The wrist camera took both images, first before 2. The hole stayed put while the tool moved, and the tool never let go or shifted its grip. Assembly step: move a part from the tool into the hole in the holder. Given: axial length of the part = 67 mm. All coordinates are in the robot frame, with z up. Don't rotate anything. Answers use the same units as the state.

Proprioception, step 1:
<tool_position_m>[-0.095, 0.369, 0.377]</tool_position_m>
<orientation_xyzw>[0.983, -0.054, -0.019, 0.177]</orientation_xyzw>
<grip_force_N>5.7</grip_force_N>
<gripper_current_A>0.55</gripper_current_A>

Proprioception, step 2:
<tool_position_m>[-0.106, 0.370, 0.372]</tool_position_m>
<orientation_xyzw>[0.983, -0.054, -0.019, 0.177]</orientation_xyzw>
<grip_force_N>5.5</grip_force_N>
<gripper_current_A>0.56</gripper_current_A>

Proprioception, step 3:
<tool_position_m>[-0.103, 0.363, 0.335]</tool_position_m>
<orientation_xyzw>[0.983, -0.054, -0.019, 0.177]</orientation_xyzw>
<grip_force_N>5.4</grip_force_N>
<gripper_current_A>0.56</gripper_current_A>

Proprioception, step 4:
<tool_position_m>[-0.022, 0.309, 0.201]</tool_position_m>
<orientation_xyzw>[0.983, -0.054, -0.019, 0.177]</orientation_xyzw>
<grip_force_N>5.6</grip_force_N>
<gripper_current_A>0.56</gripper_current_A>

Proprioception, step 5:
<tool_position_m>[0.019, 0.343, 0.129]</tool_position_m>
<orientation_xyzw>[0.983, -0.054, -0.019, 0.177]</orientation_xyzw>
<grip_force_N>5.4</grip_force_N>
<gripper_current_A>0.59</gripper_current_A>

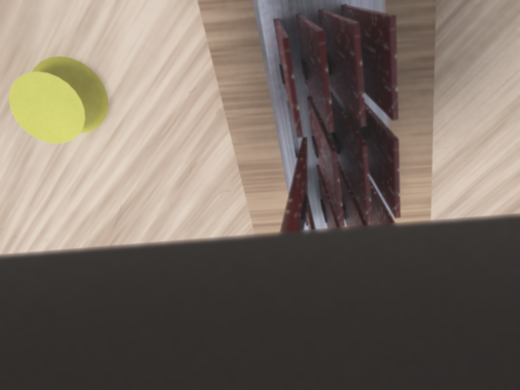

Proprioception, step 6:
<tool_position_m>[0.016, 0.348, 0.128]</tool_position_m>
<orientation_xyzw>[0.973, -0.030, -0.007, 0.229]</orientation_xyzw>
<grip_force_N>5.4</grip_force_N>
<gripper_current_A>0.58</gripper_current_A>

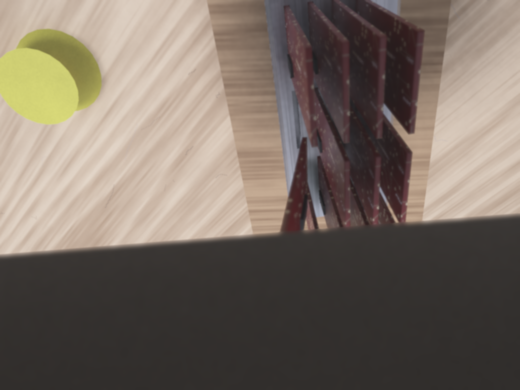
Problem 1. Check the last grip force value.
5.4 N
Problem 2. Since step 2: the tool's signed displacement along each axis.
[0.122, -0.022, -0.244]
